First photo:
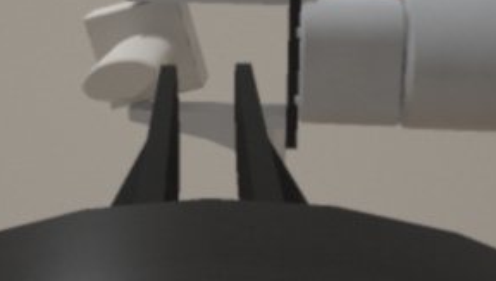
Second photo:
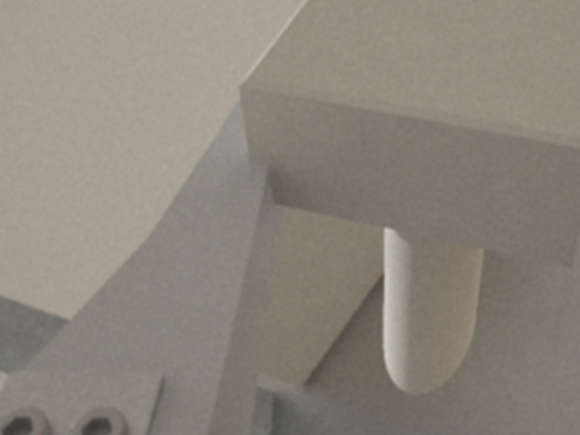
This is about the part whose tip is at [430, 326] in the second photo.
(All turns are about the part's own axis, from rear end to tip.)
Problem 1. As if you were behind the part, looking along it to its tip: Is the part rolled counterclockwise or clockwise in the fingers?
clockwise
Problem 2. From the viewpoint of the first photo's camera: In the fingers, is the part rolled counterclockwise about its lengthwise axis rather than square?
yes
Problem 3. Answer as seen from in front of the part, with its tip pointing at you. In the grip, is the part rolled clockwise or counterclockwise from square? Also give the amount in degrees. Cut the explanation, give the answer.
counterclockwise, 16°
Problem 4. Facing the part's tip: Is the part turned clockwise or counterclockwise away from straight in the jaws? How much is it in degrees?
counterclockwise, 16°
